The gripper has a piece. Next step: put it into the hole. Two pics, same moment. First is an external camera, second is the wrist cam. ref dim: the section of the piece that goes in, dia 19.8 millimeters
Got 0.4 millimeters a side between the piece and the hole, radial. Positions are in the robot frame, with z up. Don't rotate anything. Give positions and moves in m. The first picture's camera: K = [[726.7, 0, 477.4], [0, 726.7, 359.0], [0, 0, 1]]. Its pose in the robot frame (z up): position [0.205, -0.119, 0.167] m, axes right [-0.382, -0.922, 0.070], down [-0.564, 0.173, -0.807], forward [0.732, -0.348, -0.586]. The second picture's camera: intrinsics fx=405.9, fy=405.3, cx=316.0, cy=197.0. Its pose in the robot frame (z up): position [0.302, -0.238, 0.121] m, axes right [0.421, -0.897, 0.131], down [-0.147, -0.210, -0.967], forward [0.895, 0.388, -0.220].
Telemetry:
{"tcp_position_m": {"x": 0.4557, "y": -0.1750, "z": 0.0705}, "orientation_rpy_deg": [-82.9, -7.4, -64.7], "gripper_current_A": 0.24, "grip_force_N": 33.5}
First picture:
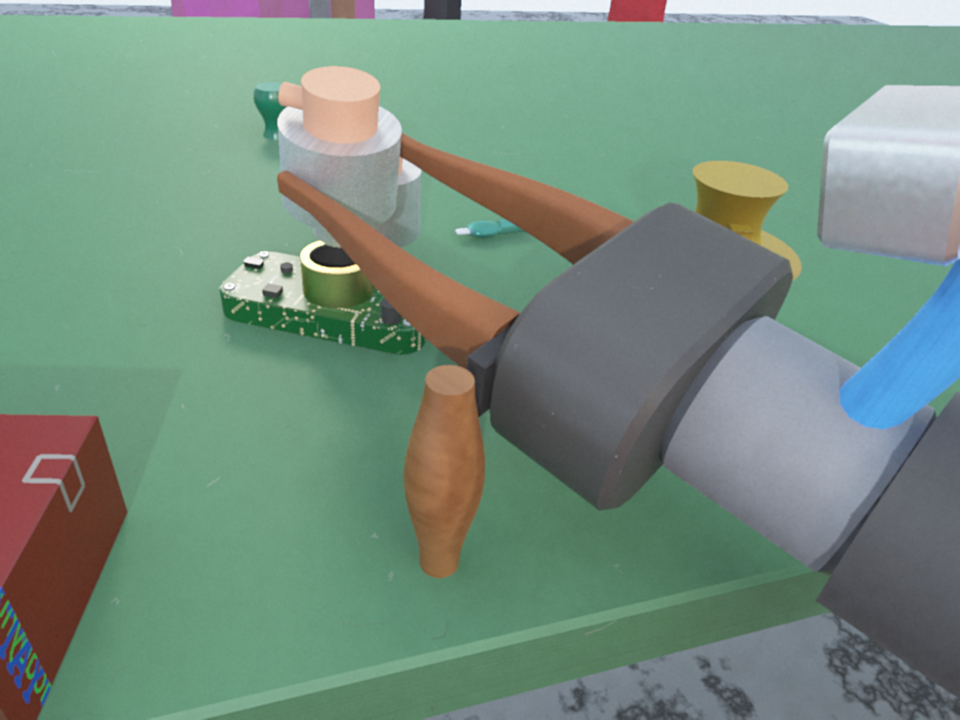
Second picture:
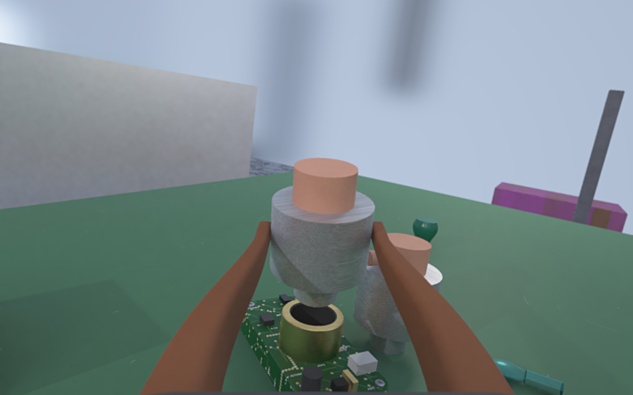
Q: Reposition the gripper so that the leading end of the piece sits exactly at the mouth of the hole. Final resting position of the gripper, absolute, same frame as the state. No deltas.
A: {"x": 0.4583, "y": -0.1740, "z": 0.0596}

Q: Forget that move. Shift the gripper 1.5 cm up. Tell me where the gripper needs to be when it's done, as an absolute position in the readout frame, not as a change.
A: {"x": 0.4557, "y": -0.1750, "z": 0.0855}
